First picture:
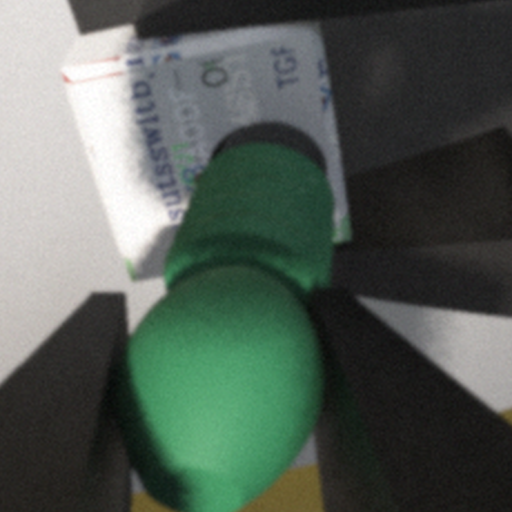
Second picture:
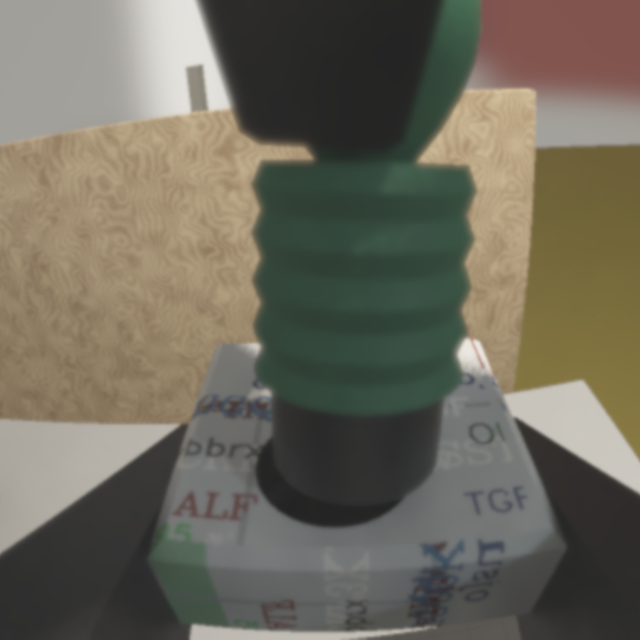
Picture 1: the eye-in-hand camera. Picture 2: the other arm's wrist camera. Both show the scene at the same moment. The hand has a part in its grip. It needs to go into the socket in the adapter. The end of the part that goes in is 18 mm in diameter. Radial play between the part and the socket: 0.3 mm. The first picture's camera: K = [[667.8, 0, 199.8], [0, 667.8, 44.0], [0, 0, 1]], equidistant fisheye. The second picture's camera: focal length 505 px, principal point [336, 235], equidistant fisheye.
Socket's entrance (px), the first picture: [261, 172]
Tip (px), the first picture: [272, 168]
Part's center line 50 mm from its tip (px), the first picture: [214, 408]
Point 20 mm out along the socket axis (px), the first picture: [275, 241]
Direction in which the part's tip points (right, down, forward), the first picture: [0.20, -0.33, 0.92]
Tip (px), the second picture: [354, 457]
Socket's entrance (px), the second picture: [334, 465]
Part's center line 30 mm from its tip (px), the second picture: [364, 180]
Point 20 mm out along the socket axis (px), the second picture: [332, 321]
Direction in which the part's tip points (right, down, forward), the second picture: [-0.02, 0.99, 0.15]
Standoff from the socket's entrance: 3 mm
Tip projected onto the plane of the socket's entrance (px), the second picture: [354, 476]
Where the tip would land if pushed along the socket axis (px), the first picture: [270, 158]
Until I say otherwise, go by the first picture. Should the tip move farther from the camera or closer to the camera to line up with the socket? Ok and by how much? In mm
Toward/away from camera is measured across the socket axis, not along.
Farther, 2 mm
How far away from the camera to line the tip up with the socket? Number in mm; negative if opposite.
2
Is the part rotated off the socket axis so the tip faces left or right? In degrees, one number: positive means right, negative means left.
12
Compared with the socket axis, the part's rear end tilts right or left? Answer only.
Left
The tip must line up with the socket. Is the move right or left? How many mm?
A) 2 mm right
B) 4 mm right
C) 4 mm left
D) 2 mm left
D
